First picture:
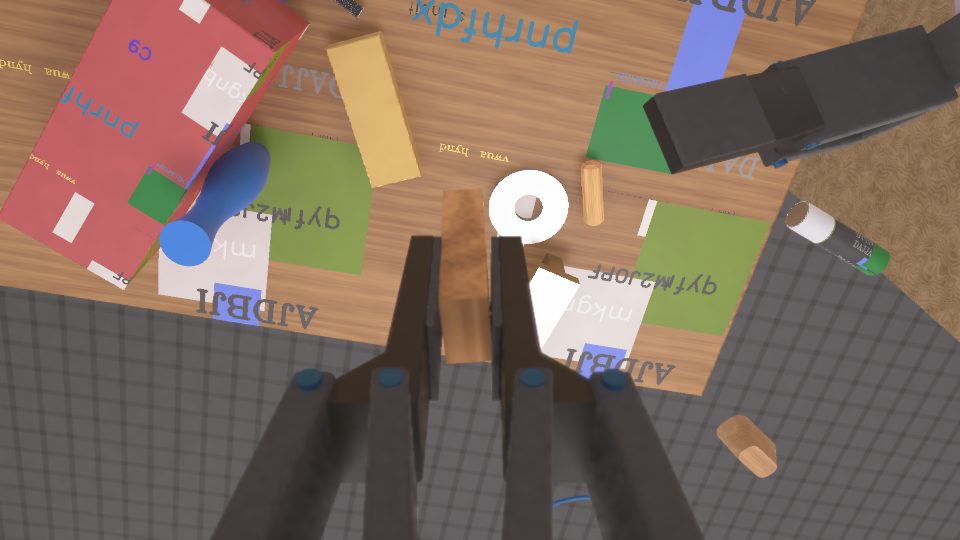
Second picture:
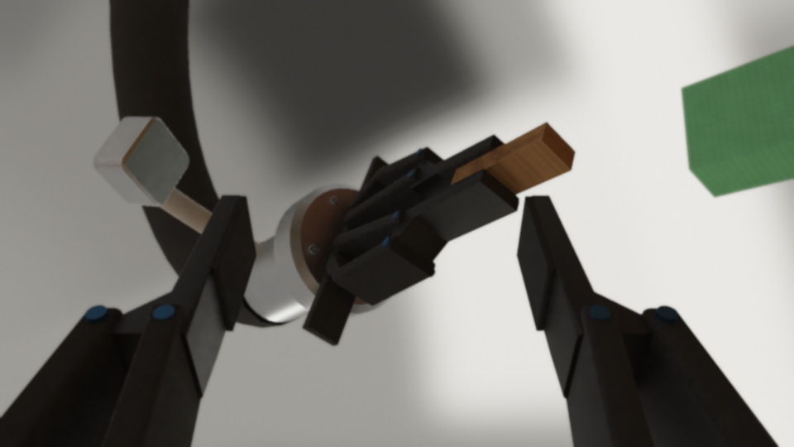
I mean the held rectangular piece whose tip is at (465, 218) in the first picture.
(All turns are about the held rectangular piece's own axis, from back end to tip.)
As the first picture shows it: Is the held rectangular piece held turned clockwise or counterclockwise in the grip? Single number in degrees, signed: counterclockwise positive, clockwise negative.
+4

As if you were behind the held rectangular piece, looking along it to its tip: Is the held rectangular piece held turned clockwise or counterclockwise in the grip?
Counterclockwise
